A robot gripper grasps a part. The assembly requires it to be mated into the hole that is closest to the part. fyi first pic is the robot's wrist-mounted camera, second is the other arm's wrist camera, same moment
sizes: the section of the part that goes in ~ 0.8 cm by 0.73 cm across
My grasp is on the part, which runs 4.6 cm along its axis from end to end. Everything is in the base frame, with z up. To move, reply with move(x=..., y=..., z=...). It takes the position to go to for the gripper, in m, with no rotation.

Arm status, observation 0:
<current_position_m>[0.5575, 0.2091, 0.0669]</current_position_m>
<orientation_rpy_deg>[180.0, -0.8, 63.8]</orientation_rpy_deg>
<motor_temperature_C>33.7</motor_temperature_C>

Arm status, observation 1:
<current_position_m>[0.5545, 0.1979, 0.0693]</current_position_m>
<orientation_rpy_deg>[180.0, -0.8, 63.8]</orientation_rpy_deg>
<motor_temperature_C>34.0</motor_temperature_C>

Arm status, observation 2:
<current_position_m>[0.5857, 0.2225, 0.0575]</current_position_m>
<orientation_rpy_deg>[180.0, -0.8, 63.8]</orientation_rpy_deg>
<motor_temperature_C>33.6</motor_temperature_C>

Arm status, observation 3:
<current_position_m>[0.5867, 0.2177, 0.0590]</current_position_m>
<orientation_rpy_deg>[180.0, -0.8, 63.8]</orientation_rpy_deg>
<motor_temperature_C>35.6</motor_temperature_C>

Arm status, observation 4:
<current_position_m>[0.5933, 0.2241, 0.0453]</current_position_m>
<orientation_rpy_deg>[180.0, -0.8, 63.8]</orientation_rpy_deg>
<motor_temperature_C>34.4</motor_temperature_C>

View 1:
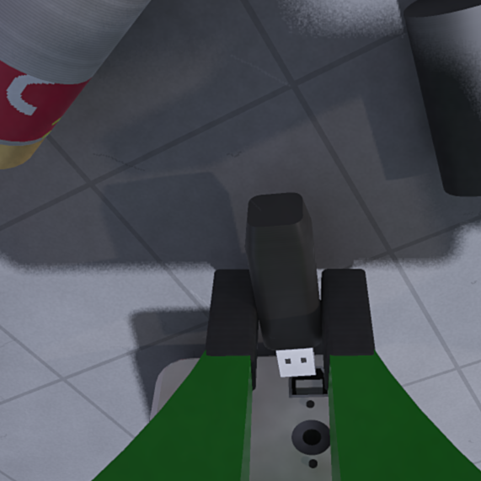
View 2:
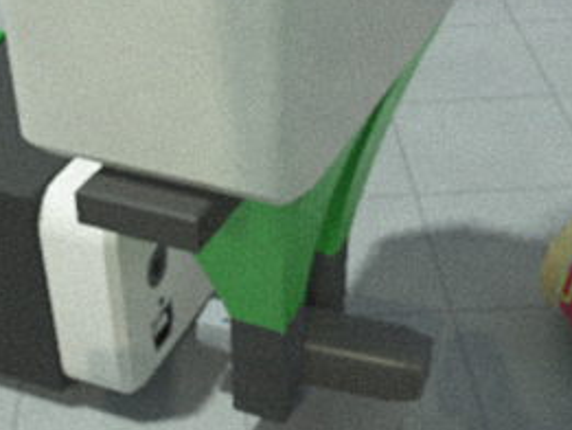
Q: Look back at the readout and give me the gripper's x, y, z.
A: [0.5933, 0.2241, 0.0453]
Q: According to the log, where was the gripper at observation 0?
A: [0.5575, 0.2091, 0.0669]
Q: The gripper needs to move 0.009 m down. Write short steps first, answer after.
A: Now at [0.5933, 0.2241, 0.0453]
Move by [0.0000, 0.0000, -0.0090]
x: 0.5933 + 0.0000 = 0.5933
y: 0.2241 + 0.0000 = 0.2241
z: 0.0453 - 0.0090 = 0.0363
Answer: move(x=0.5933, y=0.2241, z=0.0363)
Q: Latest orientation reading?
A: [180.0, -0.8, 63.8]
